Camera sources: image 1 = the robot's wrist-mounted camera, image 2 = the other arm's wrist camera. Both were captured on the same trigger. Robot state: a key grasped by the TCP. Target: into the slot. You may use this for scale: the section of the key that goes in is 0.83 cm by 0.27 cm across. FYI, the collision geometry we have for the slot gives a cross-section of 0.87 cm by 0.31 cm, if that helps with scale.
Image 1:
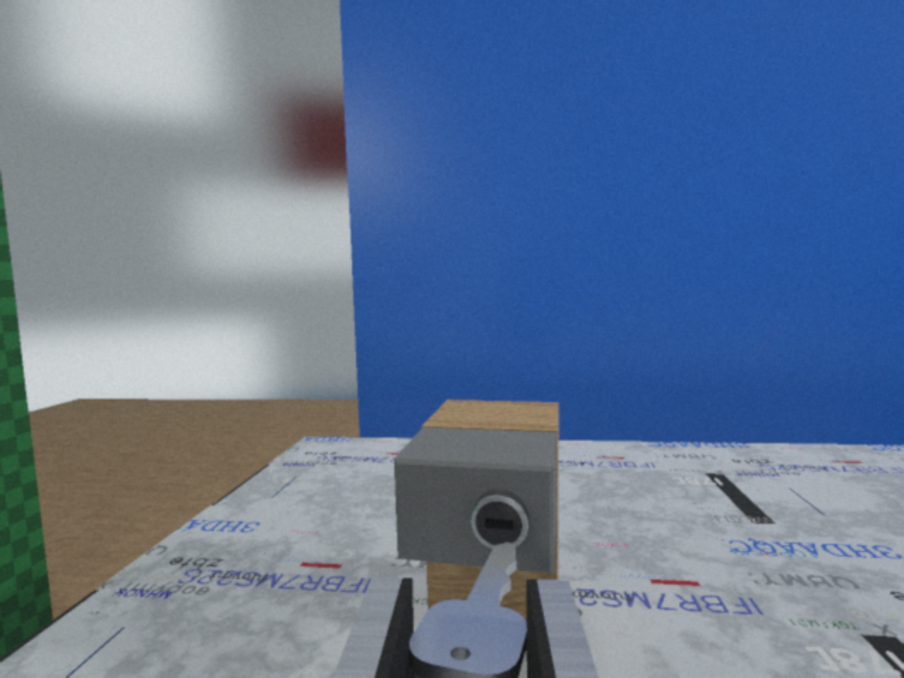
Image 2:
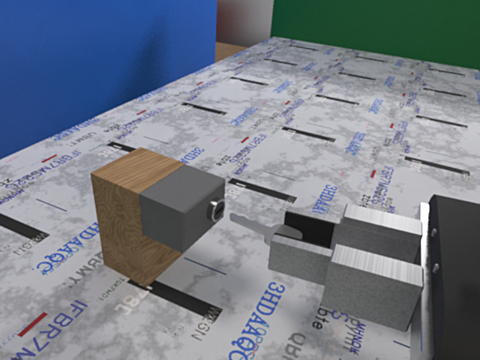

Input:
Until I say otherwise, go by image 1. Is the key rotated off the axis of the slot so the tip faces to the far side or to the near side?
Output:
Far side
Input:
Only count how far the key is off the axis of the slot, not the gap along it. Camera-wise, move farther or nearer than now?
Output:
Nearer
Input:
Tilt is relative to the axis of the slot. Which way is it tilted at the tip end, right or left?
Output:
right
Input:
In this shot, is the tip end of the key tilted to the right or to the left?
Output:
It's tilted to the right.
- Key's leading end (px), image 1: [510, 547]
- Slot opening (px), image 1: [498, 523]
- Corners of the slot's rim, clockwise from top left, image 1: [484, 517], [513, 519], [513, 529], [484, 527]
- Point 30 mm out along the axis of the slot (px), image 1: [483, 580]
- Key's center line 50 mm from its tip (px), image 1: [461, 661]
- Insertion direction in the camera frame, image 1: [0.21, -0.11, 0.97]
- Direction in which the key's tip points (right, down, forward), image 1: [0.30, -0.06, 0.95]
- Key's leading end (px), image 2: [230, 214]
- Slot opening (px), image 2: [219, 210]
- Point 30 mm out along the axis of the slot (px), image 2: [256, 225]
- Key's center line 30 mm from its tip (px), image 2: [265, 230]
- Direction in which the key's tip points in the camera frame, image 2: [-0.81, -0.30, 0.50]
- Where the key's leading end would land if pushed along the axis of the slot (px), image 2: [222, 211]
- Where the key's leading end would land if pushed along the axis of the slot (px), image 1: [513, 536]
